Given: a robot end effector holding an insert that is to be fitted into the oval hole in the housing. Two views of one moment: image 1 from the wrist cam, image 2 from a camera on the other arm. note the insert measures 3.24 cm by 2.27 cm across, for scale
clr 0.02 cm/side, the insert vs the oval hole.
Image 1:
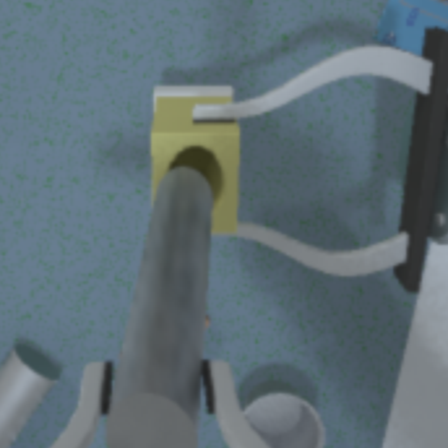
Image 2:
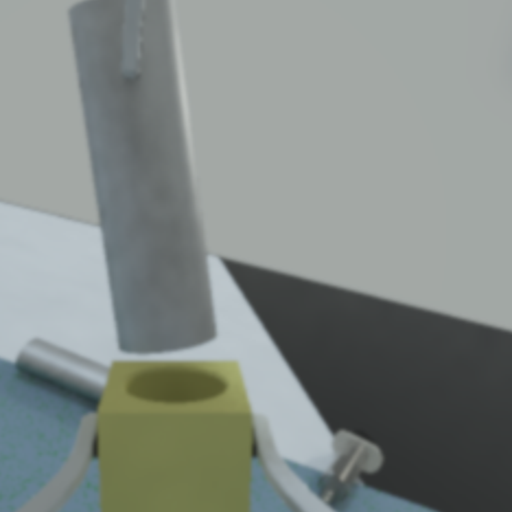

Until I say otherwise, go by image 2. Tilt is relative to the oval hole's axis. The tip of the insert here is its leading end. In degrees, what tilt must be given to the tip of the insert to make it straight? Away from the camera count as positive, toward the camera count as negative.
+5°
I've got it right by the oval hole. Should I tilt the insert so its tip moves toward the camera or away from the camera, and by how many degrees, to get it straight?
Tip away from the camera, 5°
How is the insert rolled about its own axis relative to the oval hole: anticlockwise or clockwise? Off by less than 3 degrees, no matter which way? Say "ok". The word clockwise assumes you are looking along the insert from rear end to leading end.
ok
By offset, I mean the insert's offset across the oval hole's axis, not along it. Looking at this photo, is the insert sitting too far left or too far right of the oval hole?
It's sitting too far left.
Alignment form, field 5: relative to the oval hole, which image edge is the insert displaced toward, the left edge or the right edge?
Left edge
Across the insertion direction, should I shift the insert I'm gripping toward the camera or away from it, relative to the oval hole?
I should shift it toward the camera.
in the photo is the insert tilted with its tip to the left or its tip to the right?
right
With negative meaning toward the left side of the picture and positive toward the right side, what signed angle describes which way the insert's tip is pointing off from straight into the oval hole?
+8°
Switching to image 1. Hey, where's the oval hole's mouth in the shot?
(195, 184)
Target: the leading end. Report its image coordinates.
(184, 203)
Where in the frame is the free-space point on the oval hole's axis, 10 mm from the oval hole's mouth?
(195, 195)
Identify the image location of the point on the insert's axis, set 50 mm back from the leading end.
(172, 288)
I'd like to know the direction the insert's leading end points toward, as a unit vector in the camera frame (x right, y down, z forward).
[0.13, -0.46, 0.88]
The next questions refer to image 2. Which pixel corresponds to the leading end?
(167, 341)
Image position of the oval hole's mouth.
(175, 383)
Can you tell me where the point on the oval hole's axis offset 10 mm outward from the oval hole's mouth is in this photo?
(175, 353)
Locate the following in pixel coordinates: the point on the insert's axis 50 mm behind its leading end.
(146, 187)
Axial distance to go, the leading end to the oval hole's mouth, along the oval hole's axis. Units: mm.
12 mm
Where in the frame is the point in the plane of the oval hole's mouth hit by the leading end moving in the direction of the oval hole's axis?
(168, 376)
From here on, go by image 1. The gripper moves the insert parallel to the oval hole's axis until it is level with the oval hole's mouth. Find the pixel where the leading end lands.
(184, 189)
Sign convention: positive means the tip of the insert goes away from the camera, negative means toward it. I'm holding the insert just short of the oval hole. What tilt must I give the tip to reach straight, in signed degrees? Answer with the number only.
8
